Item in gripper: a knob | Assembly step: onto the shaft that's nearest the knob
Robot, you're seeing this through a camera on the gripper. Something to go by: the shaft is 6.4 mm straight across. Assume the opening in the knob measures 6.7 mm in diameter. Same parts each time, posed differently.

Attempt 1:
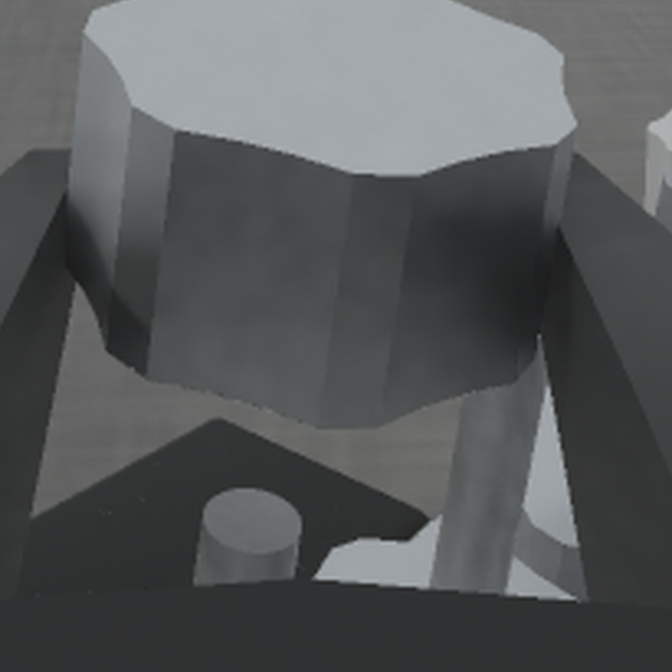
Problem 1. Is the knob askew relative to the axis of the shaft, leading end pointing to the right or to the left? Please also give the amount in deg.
Right, 1°
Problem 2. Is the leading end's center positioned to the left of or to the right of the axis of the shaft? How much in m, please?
Right, 0.0009 m
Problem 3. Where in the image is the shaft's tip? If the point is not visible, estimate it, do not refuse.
(252, 520)

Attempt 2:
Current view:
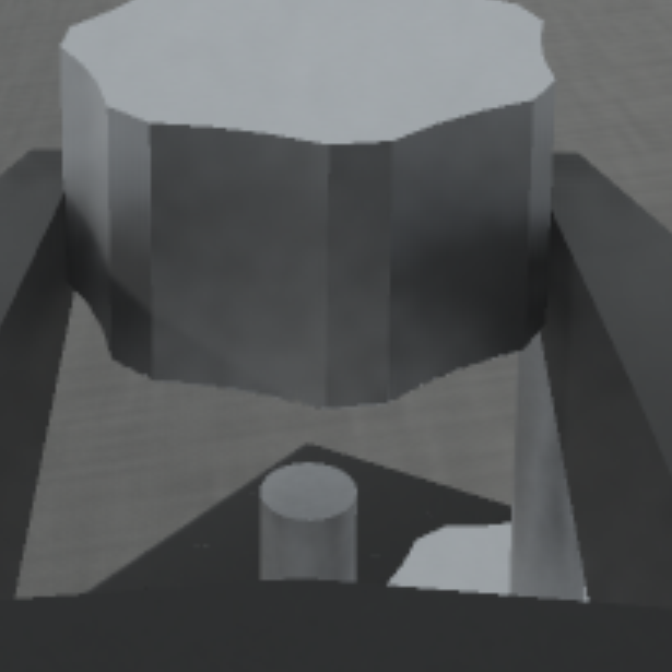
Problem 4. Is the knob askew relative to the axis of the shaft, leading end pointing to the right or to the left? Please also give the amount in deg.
0°
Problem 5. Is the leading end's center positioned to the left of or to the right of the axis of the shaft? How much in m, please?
0.0000 m
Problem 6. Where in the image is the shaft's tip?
(308, 490)

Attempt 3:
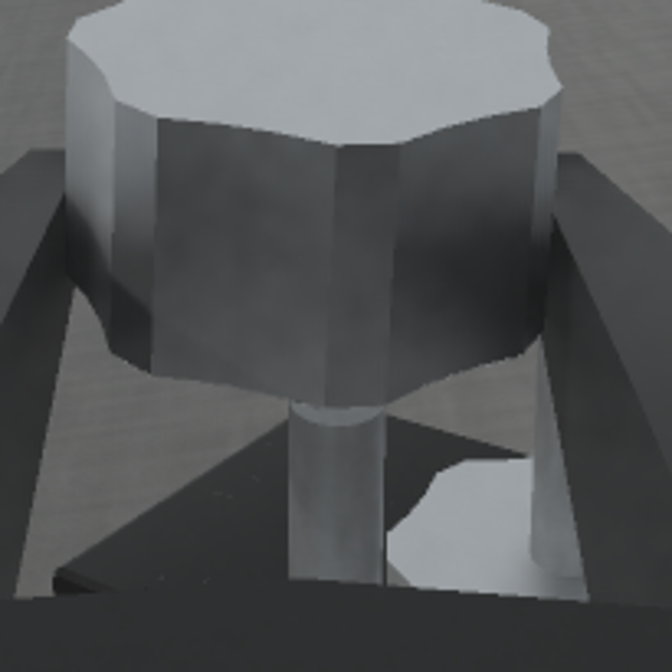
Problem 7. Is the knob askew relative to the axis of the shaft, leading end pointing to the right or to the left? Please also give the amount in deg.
Left, 2°
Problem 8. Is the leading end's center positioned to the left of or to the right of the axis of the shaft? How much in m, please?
Left, 0.0020 m
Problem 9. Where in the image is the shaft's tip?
(337, 399)

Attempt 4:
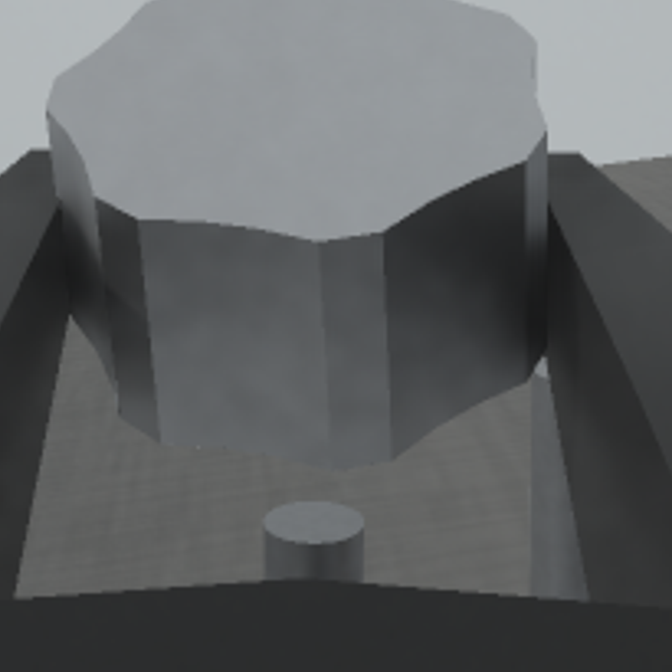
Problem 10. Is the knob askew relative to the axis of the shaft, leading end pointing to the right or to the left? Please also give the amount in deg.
Right, 3°
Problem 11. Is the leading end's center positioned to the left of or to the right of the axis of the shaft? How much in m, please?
Left, 0.0001 m
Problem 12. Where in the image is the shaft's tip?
(314, 521)
